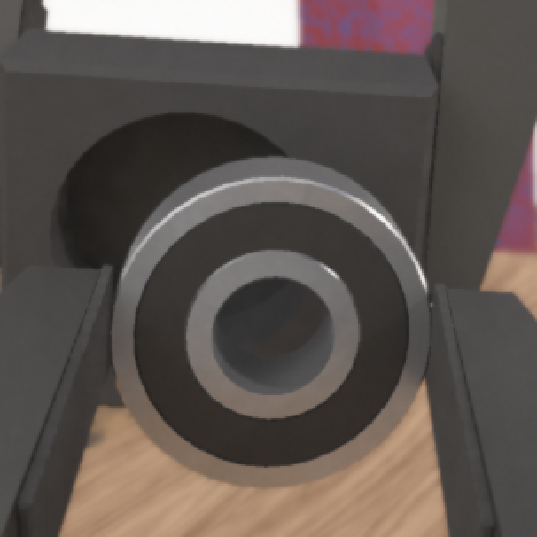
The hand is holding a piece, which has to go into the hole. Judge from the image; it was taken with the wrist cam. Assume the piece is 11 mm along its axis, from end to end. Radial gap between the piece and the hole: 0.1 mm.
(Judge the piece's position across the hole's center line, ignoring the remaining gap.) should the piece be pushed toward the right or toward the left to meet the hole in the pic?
toward the left
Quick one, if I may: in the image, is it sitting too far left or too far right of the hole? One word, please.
right
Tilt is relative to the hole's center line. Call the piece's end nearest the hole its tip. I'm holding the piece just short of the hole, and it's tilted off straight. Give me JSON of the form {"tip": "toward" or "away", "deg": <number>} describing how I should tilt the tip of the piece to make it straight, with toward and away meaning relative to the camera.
{"tip": "toward", "deg": 9}
